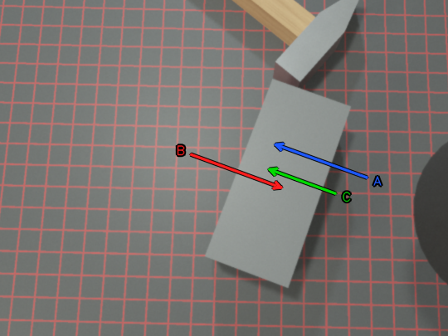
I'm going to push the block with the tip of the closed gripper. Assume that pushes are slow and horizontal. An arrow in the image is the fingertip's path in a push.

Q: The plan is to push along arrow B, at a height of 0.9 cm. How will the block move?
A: It slides along with almost no turn.
